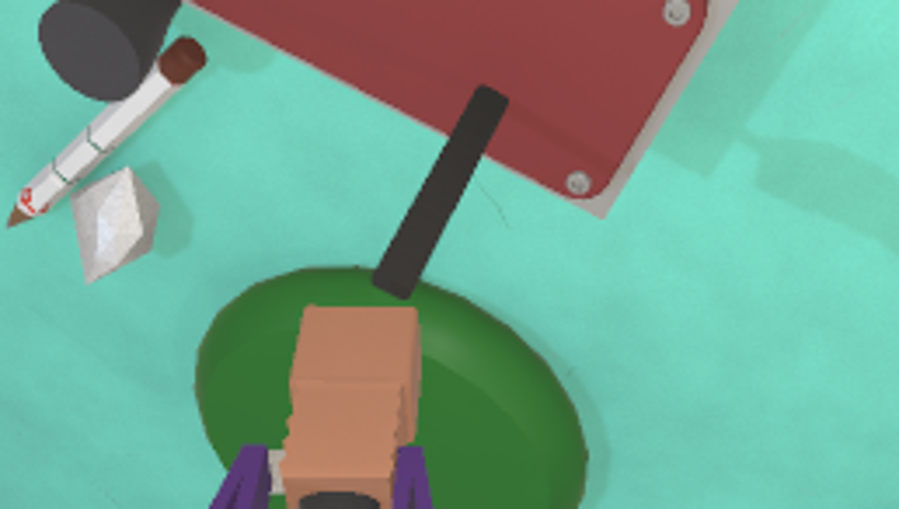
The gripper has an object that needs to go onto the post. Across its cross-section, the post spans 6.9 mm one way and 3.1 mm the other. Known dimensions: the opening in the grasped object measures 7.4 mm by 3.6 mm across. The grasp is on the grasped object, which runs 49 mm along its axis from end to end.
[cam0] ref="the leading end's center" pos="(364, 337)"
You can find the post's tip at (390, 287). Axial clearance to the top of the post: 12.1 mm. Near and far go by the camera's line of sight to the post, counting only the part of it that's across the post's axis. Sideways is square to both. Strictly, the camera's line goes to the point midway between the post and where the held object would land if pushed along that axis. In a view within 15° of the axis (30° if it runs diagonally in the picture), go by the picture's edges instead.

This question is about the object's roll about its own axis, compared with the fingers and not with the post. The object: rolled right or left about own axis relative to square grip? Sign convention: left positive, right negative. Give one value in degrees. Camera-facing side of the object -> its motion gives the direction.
0
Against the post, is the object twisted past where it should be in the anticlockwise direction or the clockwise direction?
anticlockwise
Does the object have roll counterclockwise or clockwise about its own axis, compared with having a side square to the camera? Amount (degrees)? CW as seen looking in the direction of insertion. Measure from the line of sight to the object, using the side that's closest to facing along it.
counterclockwise, 11°
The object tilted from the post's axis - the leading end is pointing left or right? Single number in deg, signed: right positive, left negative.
-13
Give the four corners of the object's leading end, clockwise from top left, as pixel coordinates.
(303, 304), (417, 305), (422, 369), (314, 367)
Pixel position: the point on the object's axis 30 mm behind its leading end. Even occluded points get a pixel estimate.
(341, 491)
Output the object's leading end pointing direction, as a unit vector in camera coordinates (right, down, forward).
[0.00, -0.72, 0.69]
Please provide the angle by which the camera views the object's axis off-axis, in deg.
43°
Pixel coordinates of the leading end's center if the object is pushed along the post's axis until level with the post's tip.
(391, 287)
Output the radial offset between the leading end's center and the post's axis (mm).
0 mm
